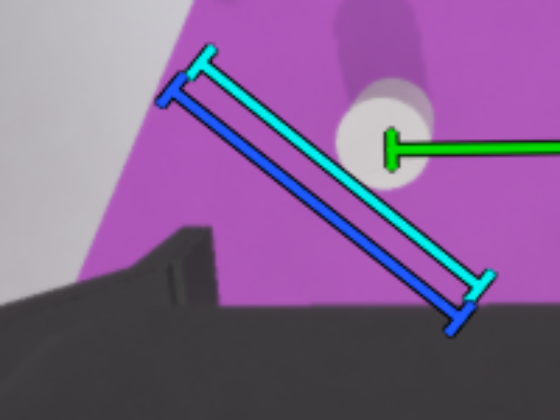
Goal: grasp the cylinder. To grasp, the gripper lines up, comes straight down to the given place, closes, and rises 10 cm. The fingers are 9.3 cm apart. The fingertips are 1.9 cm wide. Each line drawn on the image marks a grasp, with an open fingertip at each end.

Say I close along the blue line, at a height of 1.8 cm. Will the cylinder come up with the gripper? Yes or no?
No
